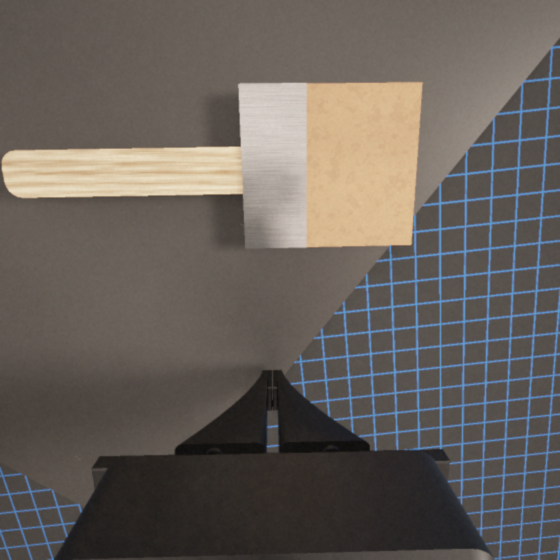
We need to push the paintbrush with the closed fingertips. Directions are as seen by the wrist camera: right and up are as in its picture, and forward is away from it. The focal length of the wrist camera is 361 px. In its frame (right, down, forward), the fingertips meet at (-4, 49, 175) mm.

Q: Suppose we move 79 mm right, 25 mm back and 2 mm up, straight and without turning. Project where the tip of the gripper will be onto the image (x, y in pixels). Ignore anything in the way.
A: (460, 393)

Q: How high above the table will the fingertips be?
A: 32 mm

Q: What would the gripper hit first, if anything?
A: Nothing
